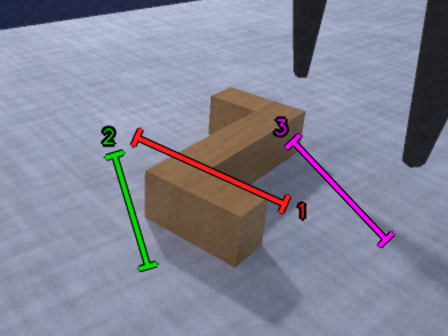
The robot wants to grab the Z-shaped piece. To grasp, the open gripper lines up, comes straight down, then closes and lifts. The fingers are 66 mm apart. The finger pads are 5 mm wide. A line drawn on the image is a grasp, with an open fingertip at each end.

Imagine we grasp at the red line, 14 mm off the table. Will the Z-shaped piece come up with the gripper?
Yes.
